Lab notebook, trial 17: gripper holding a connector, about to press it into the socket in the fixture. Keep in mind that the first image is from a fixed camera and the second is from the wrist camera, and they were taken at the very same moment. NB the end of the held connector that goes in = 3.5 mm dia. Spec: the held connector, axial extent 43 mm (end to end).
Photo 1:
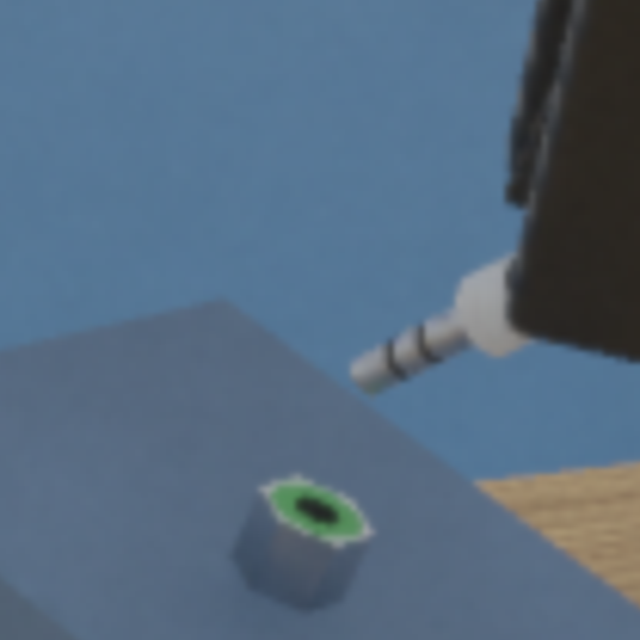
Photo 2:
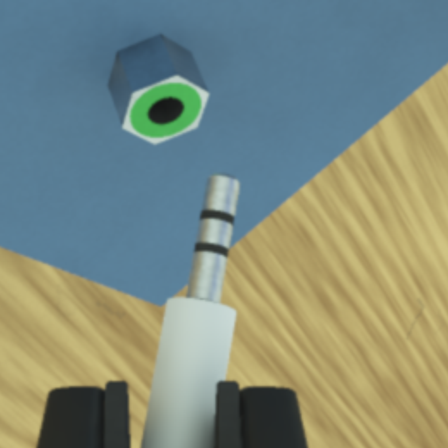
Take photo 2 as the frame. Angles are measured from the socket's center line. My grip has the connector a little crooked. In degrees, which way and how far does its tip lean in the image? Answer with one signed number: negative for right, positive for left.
-30°
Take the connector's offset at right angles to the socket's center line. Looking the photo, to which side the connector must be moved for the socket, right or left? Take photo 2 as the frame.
Left
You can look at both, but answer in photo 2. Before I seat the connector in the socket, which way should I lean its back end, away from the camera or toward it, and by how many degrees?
Toward the camera, by 19 degrees.
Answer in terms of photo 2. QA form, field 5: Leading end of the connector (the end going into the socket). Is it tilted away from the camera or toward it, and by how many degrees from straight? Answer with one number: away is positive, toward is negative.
-19°
